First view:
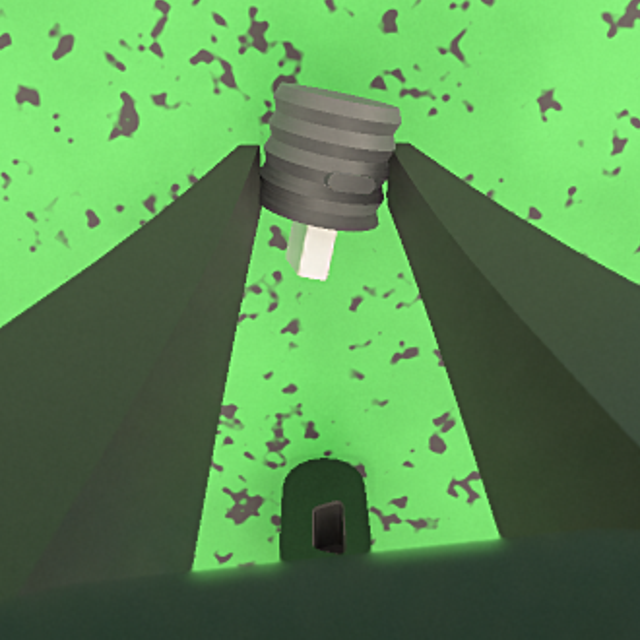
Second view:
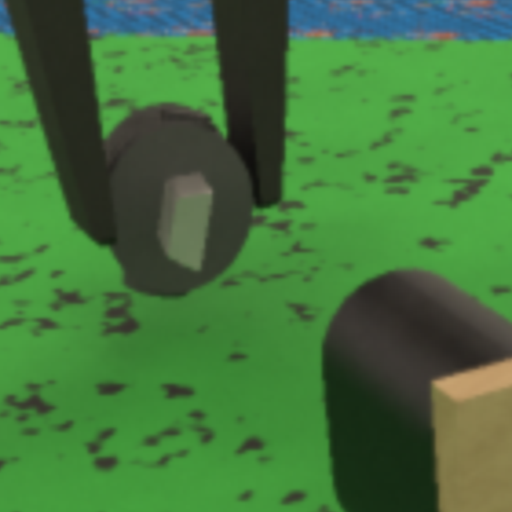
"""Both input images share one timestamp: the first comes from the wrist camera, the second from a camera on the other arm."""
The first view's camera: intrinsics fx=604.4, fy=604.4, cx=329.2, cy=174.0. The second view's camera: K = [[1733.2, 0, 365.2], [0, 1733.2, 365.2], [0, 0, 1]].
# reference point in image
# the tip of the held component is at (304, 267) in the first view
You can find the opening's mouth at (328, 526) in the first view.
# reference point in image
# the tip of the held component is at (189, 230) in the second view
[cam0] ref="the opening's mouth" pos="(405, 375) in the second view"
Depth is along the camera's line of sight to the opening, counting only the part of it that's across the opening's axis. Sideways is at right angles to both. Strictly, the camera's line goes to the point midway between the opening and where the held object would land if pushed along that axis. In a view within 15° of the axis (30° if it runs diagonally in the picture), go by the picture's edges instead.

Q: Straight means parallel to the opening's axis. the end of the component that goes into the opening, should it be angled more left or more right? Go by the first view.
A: right
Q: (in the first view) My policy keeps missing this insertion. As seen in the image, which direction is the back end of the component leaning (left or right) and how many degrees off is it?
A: Right, 12 degrees
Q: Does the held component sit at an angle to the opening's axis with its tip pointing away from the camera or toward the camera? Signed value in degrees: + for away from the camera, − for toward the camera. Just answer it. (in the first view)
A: -5
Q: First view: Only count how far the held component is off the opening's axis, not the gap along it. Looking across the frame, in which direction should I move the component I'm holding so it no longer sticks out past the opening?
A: To the right.
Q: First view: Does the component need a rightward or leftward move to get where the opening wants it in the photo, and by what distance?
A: Rightward, 4.6 mm
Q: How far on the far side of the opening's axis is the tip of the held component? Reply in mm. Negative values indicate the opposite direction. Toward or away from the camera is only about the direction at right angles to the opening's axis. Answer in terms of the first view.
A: -0.5
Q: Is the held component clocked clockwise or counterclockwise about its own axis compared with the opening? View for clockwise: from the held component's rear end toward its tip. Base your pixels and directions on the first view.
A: Counterclockwise
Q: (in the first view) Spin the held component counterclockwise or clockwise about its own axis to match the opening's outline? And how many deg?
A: Clockwise, 17 degrees
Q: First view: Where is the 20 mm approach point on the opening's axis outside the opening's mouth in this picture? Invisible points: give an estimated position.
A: (328, 459)
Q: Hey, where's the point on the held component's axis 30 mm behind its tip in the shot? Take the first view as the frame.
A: (332, 131)
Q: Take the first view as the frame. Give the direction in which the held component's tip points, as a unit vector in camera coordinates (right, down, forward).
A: [-0.20, 0.96, 0.18]
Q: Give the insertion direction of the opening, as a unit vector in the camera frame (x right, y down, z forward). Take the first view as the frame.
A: [0.01, 0.96, 0.27]
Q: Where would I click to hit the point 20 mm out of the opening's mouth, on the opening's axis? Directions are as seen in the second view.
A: (342, 325)
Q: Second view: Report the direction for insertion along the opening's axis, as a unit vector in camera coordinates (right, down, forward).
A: [0.44, 0.35, -0.83]
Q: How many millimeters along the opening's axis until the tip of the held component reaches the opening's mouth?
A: 69.9 mm
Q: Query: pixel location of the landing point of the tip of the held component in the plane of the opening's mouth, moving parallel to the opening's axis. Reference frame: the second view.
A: (374, 381)
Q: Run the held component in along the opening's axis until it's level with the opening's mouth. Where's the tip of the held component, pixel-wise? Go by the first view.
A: (310, 528)
